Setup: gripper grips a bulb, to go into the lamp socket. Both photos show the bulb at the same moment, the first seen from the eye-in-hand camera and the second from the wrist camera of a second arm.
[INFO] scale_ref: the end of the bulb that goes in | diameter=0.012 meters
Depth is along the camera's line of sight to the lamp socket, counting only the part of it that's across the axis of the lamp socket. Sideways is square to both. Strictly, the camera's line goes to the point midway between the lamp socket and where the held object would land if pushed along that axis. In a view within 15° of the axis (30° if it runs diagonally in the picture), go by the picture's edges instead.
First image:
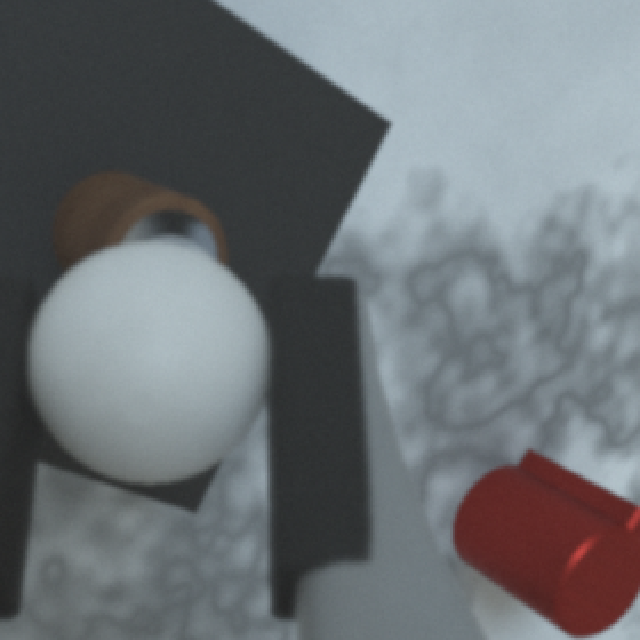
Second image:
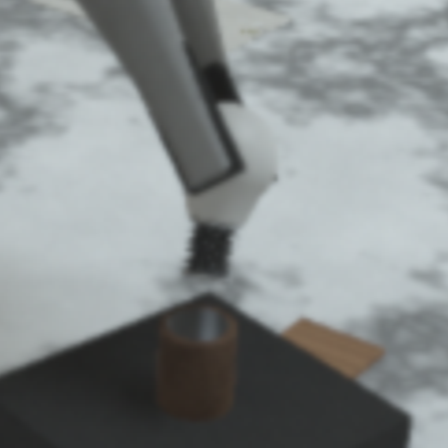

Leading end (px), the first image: (170, 286)
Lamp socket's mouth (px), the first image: (168, 263)
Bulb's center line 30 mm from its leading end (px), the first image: (146, 381)
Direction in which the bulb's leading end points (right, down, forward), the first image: [0.00, -0.37, 0.93]
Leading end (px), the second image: (205, 278)
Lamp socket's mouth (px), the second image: (198, 324)
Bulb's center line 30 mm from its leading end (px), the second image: (231, 133)
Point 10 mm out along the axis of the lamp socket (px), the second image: (200, 282)
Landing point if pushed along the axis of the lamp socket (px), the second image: (203, 315)
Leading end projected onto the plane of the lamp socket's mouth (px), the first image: (139, 268)
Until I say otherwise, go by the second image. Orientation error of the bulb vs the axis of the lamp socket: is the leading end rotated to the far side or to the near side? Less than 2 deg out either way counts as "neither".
Near side
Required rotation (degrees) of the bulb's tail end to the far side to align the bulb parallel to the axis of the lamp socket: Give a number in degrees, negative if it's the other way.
-27
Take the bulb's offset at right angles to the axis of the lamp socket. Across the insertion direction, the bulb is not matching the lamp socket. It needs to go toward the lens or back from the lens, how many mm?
Toward the lens, 3.6 mm.
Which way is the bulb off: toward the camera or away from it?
Away from the camera, 3.6 mm.
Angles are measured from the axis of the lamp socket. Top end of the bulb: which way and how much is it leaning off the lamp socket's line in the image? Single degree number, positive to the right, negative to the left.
8°
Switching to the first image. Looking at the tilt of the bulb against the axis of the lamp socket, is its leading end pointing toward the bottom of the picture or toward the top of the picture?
Up
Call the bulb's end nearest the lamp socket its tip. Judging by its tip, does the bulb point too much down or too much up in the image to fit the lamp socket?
up
